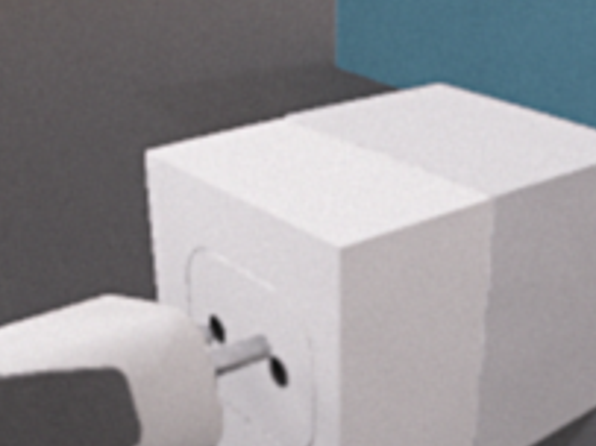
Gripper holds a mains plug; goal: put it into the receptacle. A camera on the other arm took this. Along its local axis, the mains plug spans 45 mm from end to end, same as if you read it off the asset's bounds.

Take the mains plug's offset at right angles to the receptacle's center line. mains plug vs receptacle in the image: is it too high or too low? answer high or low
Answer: high
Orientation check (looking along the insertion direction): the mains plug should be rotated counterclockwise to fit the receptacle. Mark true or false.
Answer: False
